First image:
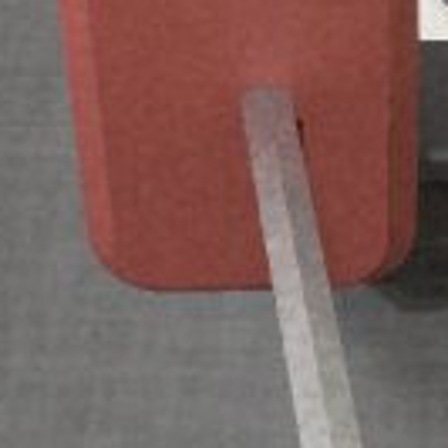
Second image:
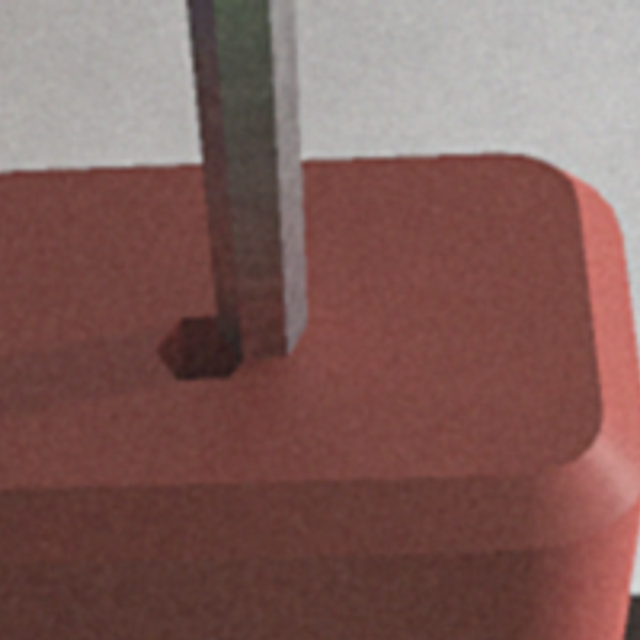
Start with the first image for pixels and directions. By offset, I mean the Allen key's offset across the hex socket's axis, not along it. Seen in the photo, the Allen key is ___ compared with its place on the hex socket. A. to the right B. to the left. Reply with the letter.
B

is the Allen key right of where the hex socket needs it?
no

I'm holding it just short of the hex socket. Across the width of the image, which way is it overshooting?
To the left.

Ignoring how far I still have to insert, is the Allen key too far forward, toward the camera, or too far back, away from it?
It's too far forward.

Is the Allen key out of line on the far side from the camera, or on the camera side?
On the camera side, 2 mm.

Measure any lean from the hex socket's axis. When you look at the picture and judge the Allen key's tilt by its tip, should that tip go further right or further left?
The tip should go further right.

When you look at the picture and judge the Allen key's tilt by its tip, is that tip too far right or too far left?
The tip is too far left.

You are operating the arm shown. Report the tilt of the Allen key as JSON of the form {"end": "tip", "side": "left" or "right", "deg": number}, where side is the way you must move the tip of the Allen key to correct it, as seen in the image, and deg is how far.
{"end": "tip", "side": "right", "deg": 6}

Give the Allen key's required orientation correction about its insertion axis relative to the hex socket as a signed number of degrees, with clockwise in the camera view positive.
5°

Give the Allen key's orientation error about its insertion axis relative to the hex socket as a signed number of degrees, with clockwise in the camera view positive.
-5°
